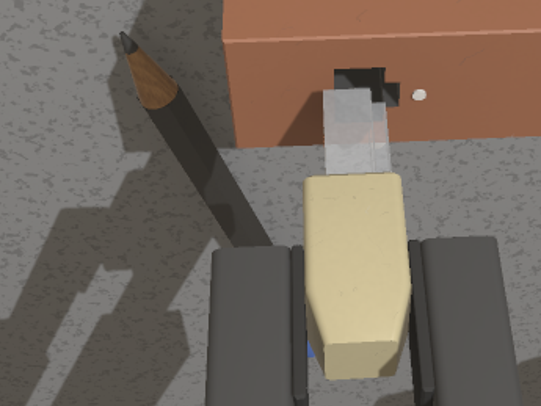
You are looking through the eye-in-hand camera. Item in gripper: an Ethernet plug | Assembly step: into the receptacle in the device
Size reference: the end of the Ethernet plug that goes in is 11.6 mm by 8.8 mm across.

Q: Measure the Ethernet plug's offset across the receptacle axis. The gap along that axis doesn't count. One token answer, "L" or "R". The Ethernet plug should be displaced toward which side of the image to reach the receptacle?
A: R
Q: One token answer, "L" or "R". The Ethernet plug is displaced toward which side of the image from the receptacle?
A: L
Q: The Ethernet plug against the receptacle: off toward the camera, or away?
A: away
